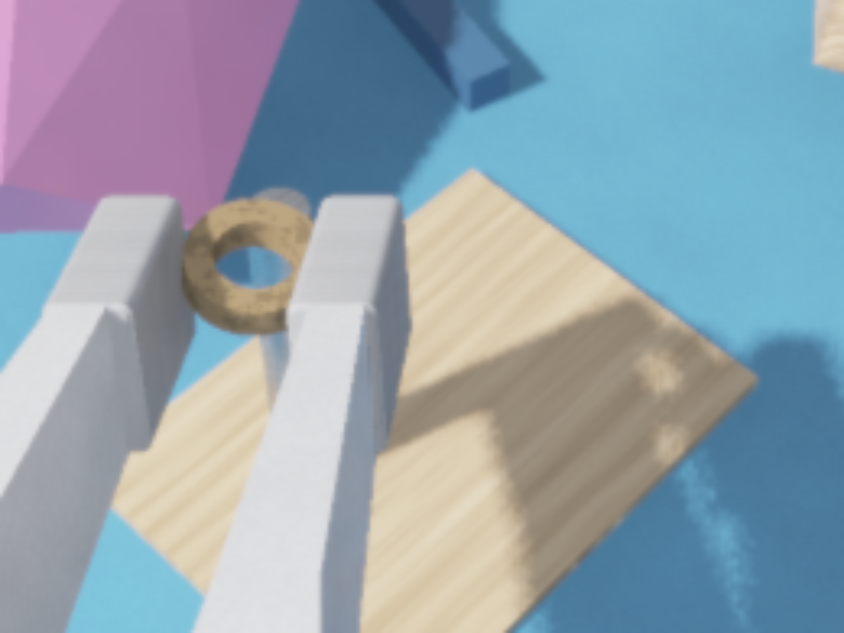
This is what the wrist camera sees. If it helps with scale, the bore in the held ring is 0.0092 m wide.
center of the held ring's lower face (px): (253, 280)
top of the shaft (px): (276, 213)
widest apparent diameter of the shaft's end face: 68 px
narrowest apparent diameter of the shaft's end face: 51 px
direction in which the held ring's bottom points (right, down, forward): [-0.21, 0.70, 0.68]
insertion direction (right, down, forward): [-0.07, 0.72, 0.69]
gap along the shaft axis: 3 mm
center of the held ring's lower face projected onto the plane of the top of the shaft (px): (255, 294)

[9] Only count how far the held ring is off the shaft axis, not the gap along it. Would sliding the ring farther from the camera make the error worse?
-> No

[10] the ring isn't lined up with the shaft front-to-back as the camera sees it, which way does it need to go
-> back, away from the camera

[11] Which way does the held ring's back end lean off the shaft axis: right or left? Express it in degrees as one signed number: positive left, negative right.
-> -7.9

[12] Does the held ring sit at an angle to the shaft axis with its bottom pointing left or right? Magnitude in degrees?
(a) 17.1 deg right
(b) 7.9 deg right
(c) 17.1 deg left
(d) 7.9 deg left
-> d

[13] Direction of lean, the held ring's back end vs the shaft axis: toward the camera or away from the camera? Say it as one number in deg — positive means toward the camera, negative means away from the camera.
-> +2.1

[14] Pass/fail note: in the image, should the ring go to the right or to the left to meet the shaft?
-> To the right

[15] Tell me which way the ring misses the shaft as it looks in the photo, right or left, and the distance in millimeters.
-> Left, 4 millimeters
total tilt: 8.2 deg
